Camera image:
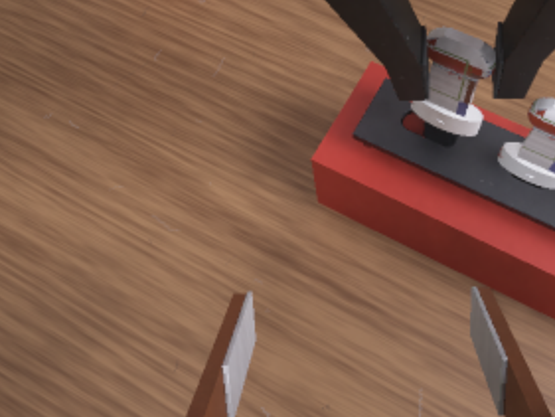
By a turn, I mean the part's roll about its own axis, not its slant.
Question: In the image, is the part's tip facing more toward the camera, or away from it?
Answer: Away

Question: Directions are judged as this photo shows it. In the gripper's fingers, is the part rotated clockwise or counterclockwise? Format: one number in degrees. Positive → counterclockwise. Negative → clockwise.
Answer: -24

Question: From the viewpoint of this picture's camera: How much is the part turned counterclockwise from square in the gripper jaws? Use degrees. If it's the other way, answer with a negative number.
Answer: -24
